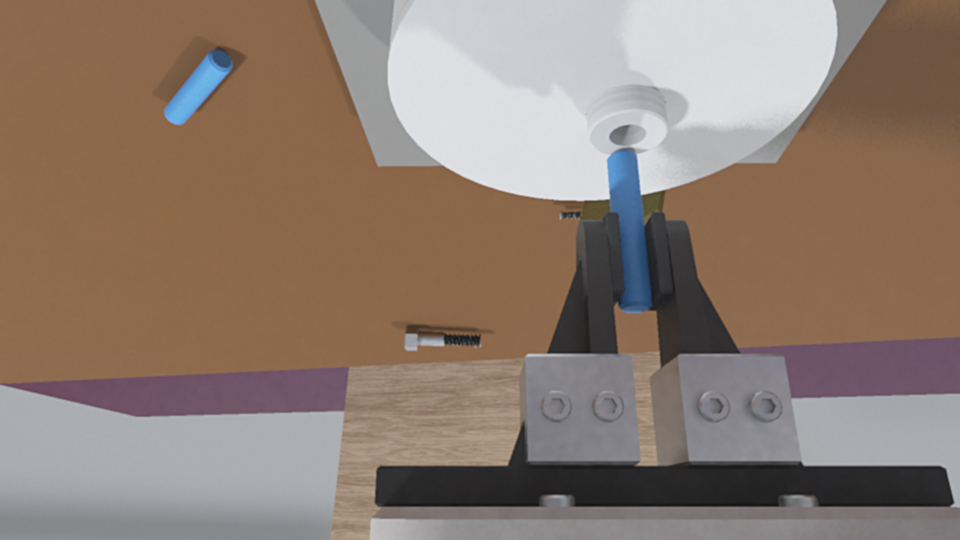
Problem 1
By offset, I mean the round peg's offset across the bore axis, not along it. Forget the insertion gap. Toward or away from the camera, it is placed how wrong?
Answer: Too far away from the camera
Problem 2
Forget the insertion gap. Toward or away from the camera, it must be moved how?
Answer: Toward the camera
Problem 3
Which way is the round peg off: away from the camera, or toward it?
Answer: away
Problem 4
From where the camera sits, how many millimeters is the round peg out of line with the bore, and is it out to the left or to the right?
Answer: 1.4 mm, to the left
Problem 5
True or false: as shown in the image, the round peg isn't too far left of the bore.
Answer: False
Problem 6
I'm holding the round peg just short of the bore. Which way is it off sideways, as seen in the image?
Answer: Left.
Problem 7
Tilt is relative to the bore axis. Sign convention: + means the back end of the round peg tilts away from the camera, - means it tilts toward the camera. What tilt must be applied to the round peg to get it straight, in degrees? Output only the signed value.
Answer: -2.8
